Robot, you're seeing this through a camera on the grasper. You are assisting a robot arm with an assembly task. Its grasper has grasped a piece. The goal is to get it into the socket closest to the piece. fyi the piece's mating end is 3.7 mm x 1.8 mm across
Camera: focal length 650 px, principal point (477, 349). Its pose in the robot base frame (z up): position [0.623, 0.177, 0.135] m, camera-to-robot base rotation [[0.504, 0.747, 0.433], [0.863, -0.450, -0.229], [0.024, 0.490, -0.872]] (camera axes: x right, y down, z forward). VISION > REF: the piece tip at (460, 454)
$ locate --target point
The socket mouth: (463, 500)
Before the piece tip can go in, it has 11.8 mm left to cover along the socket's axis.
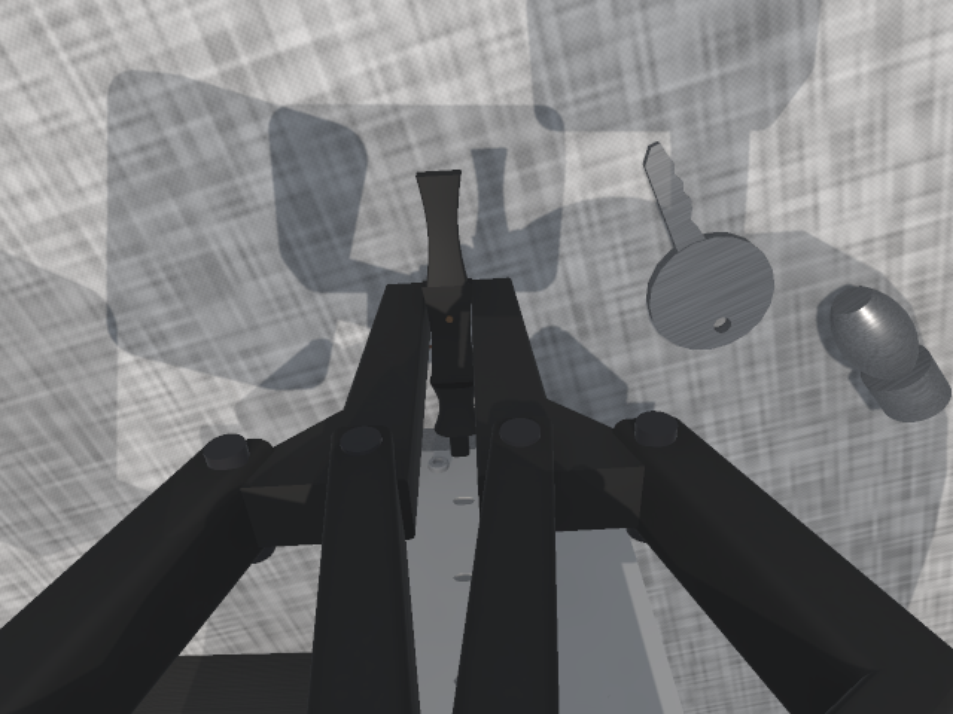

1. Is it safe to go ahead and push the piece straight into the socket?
Yes. It's lined up and straight, so push it straight in.
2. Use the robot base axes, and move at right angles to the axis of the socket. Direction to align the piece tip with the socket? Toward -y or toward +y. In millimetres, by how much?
0.0 mm
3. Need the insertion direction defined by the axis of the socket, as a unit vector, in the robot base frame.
[0.89, -0.46, 0.00]
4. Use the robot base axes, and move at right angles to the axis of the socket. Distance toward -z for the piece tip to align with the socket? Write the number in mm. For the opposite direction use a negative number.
-0.1
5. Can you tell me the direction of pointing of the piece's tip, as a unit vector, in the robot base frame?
[0.89, -0.46, 0.00]
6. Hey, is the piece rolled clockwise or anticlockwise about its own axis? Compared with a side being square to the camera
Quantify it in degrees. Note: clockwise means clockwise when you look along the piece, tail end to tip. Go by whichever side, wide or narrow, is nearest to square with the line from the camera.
Hard to tell from this view: probably between 19.0° clockwise and 9.0° anticlockwise. I'd look again from closer, or from another side.
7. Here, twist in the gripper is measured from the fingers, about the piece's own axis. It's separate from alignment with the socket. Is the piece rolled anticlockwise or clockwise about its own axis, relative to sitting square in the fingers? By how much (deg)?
Unclear from this view: somewhere between 16.0° clockwise and 13.0° anticlockwise. A closer look or another angle would help.
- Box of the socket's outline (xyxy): [453, 496, 473, 504]
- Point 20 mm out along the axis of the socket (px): (457, 419)
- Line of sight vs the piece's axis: 51.6°
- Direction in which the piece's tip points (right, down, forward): [0.05, 0.87, 0.49]
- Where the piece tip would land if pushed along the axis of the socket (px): (464, 500)
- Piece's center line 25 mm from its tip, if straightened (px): (451, 340)
